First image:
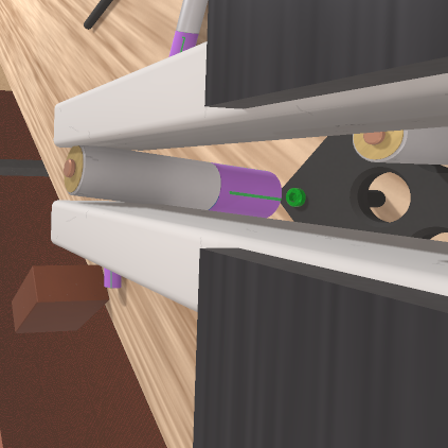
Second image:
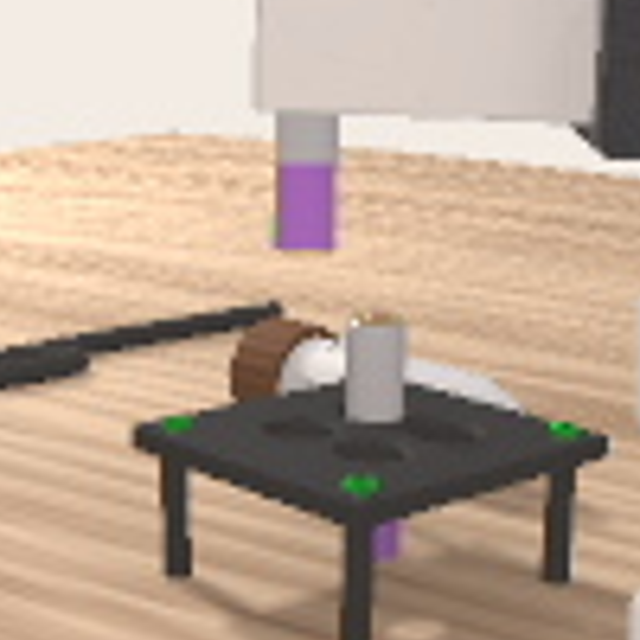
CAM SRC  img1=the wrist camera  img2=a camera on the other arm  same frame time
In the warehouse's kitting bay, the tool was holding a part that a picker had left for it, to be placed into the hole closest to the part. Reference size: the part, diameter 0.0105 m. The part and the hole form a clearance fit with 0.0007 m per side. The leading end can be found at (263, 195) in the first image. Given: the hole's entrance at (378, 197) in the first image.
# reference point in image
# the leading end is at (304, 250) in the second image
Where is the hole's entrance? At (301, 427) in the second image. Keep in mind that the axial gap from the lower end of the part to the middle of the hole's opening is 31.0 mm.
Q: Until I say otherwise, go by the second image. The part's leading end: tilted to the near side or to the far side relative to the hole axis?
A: Near side
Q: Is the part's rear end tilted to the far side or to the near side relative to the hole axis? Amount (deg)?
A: Far side, 6°
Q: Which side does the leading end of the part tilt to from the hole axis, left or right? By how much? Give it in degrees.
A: 0°
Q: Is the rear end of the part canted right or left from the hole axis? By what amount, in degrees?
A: 0°
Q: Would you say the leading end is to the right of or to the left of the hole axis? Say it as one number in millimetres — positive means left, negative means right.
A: 0.0
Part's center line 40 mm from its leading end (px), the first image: (91, 171)
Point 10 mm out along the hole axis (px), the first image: (343, 196)
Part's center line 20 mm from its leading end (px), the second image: (306, 131)
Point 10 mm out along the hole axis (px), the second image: (302, 371)
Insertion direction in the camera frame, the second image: [-0.04, 0.94, 0.33]
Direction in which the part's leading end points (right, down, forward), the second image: [-0.03, 0.97, 0.24]
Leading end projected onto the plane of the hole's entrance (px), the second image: (301, 428)
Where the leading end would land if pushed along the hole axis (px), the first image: (378, 197)
